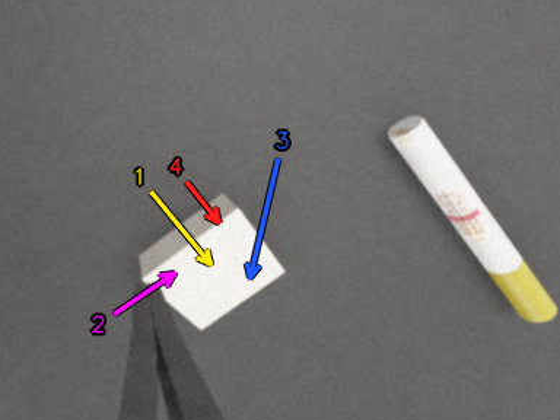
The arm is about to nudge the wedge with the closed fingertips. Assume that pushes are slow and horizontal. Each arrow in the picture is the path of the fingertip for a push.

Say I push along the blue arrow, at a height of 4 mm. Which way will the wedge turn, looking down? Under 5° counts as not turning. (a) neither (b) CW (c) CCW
b
